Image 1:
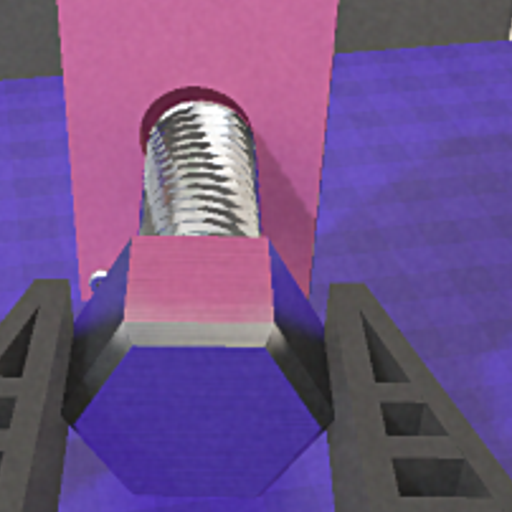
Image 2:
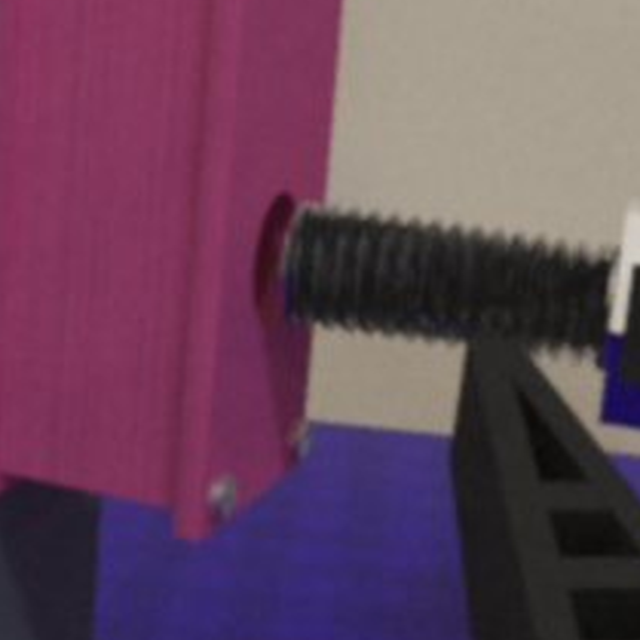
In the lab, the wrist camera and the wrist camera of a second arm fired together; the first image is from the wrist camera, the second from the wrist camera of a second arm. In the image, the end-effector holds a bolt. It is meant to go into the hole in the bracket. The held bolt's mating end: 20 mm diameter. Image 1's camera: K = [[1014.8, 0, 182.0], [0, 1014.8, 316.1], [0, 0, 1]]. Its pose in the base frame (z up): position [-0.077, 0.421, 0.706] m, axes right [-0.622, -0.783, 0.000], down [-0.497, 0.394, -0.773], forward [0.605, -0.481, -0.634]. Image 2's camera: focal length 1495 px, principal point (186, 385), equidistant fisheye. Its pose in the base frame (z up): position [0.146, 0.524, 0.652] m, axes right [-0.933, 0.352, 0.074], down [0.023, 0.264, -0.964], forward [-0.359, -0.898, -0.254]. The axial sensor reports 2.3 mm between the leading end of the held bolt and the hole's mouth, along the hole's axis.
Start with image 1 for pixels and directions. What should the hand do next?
Tilt the bolt's rear end 4° left, pivoting on its tip. Shift the bolt 1 mm left. Then guide it straight in.
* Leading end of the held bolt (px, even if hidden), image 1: (201, 147)
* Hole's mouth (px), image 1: (196, 139)
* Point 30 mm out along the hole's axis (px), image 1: (181, 232)
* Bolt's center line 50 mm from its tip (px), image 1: (198, 325)
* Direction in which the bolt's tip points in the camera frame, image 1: [0.02, -0.64, 0.77]
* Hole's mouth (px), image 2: (276, 259)
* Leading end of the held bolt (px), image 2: (293, 262)
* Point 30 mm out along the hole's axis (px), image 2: (465, 287)
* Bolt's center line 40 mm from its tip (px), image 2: (549, 298)
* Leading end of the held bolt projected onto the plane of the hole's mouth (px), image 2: (279, 260)
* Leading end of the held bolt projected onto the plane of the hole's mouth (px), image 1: (202, 140)

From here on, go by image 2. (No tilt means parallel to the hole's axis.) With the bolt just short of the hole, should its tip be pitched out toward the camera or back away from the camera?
Back away from the camera
